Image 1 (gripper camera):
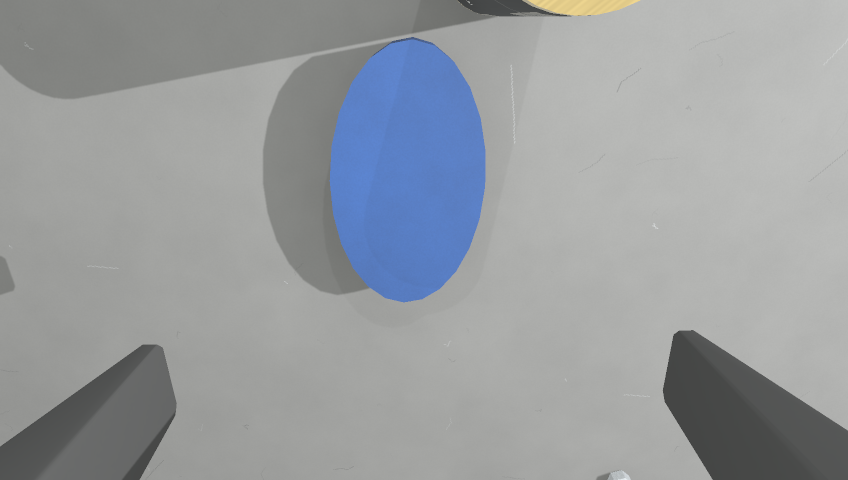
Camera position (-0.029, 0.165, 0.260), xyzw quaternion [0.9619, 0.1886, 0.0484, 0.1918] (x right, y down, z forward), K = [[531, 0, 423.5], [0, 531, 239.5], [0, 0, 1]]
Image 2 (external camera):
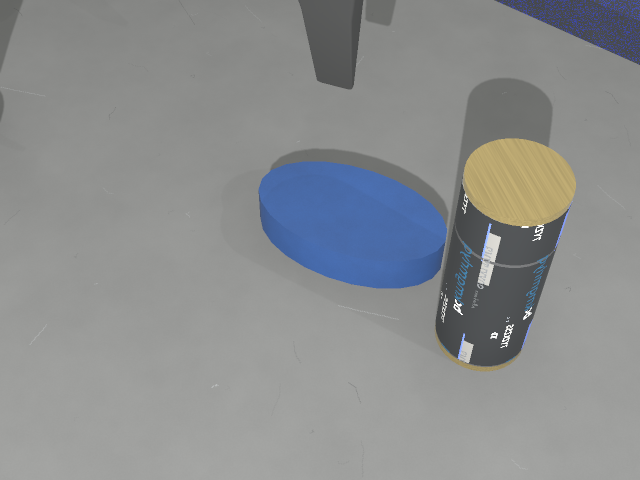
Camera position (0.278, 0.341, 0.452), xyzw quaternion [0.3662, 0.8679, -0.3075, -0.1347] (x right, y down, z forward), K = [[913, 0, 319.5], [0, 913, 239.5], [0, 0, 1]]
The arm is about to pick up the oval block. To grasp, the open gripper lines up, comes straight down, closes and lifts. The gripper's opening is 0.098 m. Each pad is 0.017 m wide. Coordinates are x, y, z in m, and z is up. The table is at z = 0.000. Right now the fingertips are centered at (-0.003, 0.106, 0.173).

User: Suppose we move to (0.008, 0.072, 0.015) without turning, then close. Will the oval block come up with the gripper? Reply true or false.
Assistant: true

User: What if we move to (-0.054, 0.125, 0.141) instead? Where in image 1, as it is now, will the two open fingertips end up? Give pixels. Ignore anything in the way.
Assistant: (24, 151) and (462, 141)

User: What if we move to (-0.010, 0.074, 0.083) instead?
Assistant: (235, 284) and (498, 278)

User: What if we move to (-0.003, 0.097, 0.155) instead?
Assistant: (195, 355) and (612, 344)

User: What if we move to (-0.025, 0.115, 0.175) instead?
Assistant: (53, 309) and (596, 295)

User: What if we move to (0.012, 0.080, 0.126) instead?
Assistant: (268, 357) and (594, 348)

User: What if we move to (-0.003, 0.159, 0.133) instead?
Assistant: (292, 91) and (713, 83)

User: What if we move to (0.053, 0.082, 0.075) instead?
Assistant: (402, 312) and (646, 305)
